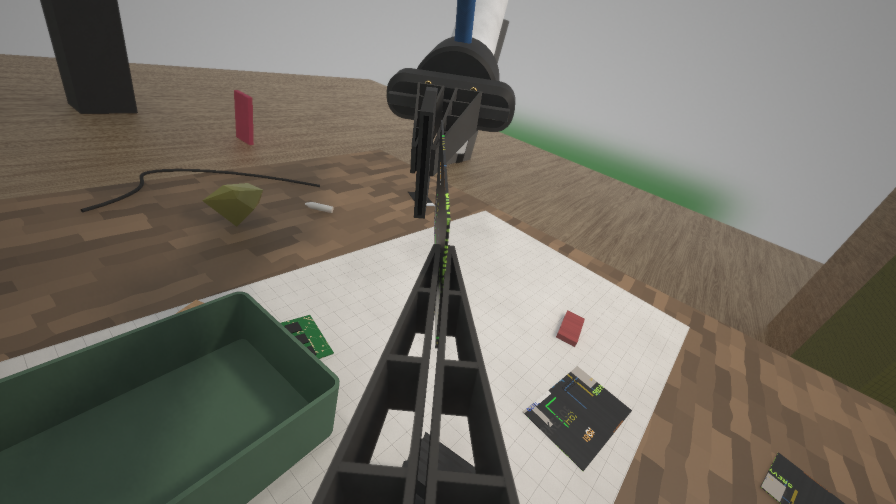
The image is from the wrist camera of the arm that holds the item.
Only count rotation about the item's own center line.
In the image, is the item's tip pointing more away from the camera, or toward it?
Away
